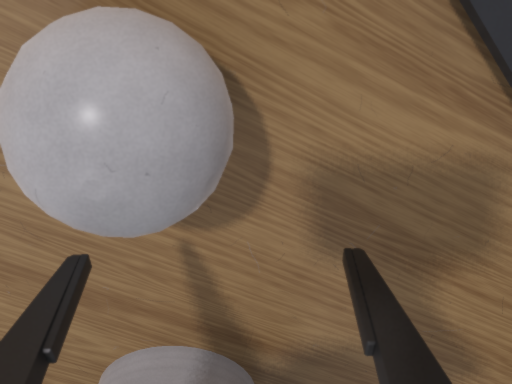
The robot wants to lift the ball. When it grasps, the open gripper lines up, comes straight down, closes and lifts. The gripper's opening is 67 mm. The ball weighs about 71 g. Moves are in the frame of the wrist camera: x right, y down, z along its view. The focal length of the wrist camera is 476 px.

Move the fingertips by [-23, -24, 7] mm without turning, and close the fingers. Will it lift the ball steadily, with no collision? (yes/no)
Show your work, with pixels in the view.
Open fingertips: [16, 172] and [255, 166]
Their height above the table: 35 mm
Way in: clear.
The fingers overlap it by 24 mm from their tips.
Width at the pads: 55 mm
Once gripped, the pads press on it about 20° from head-on.
Weight: about 71 g
Center of mass: [122, 126], 11 mm horizontally from the middle of where it's gripped
The pads can hold that.
Answer: yes
